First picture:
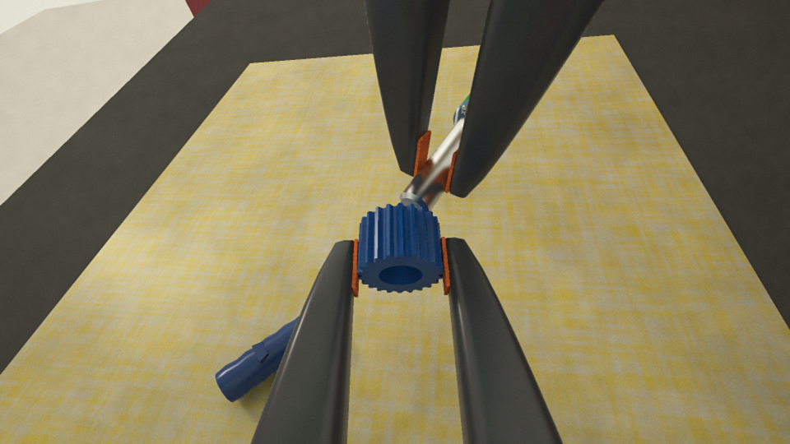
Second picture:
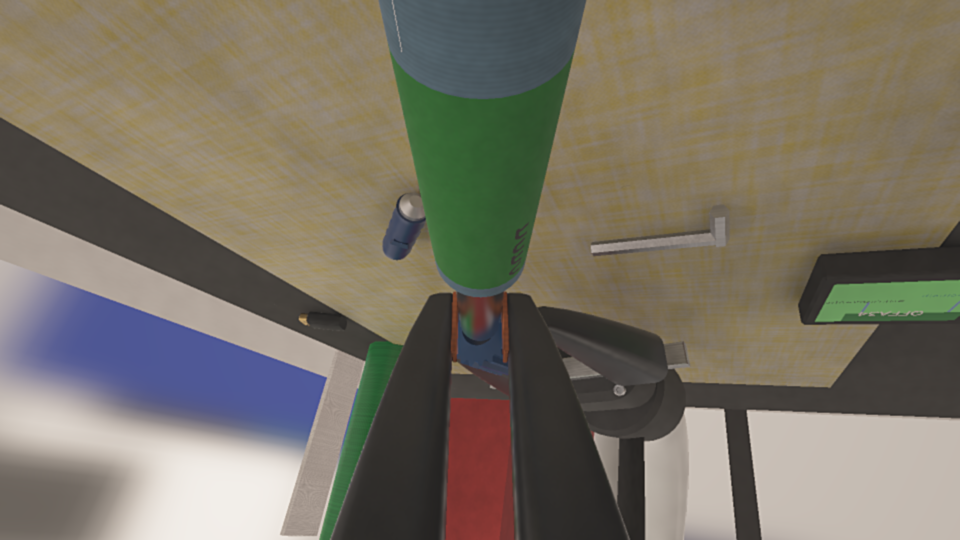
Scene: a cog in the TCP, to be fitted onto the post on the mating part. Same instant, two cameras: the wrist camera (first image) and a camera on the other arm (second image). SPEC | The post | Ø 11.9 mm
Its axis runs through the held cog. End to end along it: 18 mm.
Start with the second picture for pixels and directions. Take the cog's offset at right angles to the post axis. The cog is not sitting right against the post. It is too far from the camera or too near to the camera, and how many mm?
Too far from the camera, by 1.9 mm.
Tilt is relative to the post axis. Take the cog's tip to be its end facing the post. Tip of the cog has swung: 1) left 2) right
1
